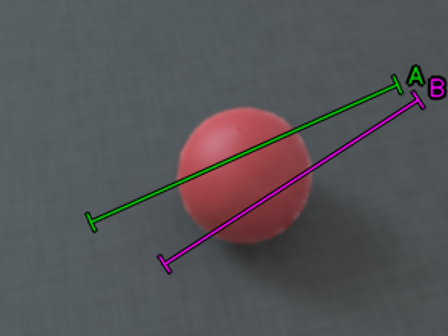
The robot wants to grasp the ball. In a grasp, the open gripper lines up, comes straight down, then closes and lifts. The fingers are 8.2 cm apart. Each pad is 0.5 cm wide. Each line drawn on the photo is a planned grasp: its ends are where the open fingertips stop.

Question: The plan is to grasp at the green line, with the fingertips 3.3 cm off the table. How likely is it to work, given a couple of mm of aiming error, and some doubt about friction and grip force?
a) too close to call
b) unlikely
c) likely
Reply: b
